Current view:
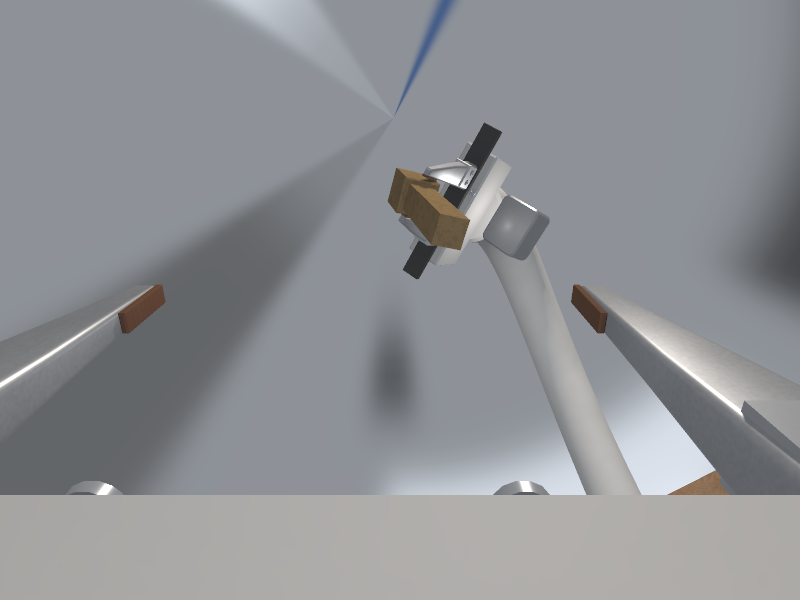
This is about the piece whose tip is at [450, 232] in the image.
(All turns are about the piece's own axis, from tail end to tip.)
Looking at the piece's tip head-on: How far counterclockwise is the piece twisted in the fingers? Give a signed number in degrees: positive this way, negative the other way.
13
